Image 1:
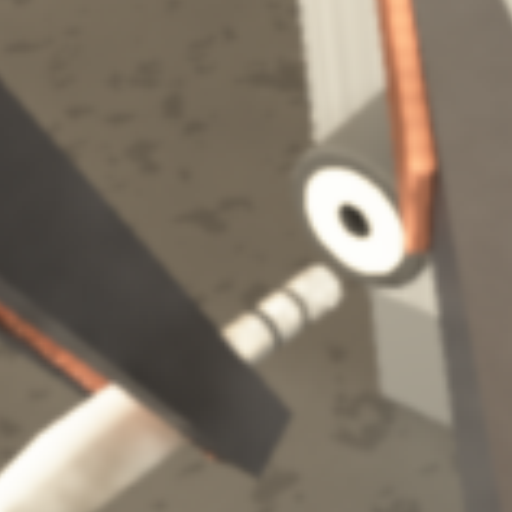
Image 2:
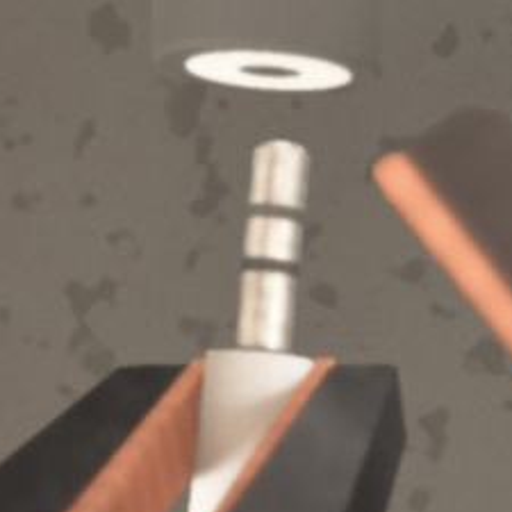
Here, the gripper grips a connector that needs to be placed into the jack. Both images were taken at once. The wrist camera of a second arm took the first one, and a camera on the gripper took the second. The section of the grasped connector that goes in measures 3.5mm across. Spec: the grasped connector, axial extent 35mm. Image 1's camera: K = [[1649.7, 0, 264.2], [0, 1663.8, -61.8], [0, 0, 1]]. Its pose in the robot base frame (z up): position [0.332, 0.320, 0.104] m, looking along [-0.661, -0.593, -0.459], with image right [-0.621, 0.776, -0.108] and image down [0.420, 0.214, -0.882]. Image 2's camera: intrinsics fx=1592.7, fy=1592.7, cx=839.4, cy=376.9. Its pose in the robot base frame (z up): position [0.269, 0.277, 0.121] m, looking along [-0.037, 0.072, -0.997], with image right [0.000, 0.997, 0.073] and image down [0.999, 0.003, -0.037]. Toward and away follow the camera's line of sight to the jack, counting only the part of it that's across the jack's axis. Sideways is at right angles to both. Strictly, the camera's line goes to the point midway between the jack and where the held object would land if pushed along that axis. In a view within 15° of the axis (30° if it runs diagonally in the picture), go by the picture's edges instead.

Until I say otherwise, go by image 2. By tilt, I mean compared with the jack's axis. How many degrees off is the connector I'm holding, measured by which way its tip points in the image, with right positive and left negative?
5°
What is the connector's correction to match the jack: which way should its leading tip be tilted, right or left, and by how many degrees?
Left, 5 degrees
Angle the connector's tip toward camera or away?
toward
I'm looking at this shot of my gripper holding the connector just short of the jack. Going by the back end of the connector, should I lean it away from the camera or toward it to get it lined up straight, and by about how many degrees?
Away from the camera, 3°
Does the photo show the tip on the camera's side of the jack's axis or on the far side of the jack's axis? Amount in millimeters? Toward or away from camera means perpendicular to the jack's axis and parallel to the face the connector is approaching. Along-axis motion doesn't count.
3 mm to the far side
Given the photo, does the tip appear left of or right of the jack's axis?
right
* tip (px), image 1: (328, 282)
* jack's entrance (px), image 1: (354, 221)
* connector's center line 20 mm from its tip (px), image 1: (154, 409)
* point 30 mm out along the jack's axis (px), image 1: (110, 445)
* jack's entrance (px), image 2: (269, 71)
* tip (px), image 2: (283, 145)
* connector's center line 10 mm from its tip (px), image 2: (267, 296)
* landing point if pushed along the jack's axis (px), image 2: (284, 83)
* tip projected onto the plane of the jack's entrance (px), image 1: (356, 255)
